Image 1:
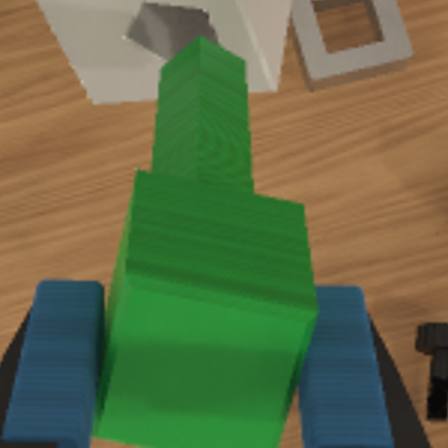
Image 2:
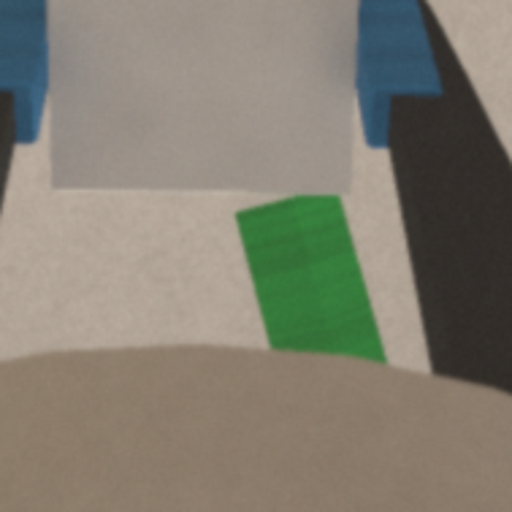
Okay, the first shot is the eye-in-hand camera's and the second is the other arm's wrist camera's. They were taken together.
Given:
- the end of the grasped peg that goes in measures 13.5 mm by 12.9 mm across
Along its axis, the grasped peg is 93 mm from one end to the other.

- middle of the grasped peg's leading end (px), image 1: x=204, y=77
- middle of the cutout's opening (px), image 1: x=173, y=35
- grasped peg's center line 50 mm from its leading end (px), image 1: x=202, y=207
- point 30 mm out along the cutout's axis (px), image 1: x=141, y=184
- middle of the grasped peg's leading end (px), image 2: x=283, y=198
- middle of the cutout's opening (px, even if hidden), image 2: x=231, y=133
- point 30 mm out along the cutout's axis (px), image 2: x=228, y=344
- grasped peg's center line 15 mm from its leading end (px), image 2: x=316, y=319
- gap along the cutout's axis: 9 mm
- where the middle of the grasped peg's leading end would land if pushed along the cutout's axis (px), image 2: x=284, y=132
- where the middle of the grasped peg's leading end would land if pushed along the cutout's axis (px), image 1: x=212, y=33
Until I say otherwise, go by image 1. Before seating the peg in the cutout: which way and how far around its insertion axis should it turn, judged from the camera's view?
counterclockwise 27°
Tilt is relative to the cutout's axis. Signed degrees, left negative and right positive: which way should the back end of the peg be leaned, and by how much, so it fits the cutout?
-3°
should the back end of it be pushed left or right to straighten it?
left
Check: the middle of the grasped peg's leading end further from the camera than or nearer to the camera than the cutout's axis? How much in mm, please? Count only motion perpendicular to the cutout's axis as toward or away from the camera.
nearer, 2 mm
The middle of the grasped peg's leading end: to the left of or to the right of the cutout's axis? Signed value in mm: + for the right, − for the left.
6
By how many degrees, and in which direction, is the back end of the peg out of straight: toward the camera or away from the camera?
33°, toward the camera
